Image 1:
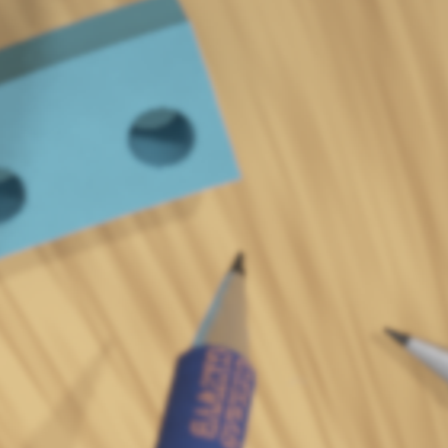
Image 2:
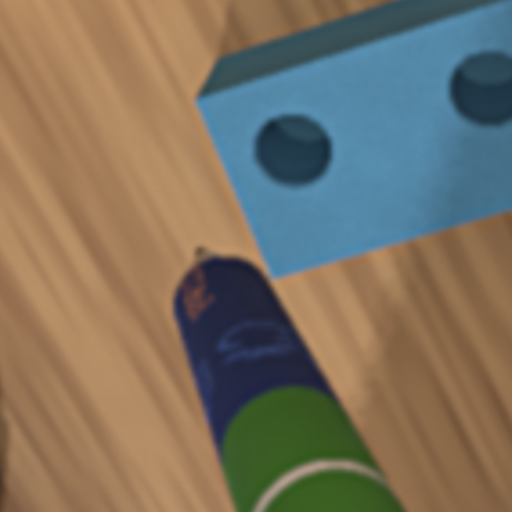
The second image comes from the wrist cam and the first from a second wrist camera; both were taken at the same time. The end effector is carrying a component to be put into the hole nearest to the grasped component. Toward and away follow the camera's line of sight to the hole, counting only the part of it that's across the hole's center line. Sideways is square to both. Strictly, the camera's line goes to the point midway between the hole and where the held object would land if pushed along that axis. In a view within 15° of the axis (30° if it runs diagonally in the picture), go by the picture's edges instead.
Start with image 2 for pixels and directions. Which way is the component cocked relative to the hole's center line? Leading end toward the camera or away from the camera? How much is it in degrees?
away, 17.8 degrees
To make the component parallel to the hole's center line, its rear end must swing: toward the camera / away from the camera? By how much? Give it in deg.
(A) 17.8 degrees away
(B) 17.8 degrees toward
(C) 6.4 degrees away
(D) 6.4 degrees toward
A
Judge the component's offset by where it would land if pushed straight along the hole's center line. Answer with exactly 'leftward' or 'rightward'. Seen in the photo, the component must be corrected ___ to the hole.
rightward
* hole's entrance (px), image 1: (161, 138)
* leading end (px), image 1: (240, 253)
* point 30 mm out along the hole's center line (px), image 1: (182, 204)
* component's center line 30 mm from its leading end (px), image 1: (213, 378)
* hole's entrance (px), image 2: (293, 151)
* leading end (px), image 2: (200, 251)
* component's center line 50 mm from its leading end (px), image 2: (245, 353)
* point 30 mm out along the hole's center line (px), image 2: (269, 223)
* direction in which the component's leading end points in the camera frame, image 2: [-0.22, -0.16, 0.96]
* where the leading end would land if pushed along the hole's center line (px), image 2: (247, 139)
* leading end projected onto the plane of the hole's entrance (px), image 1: (200, 147)
